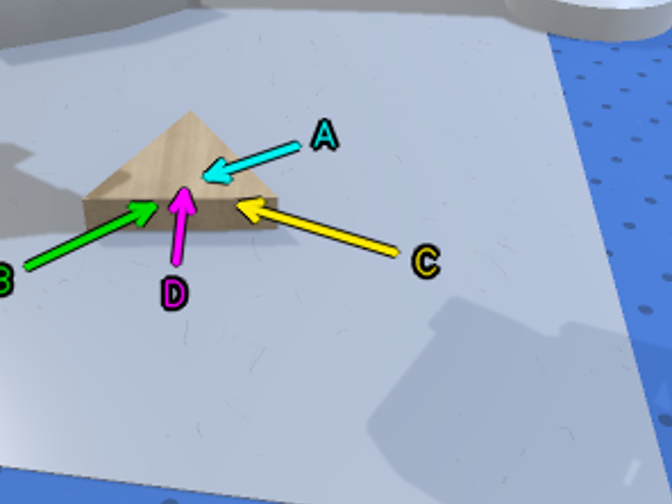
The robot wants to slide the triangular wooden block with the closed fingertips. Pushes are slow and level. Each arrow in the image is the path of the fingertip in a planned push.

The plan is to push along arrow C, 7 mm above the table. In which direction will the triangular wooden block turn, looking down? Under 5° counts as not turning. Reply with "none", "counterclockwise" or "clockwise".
none
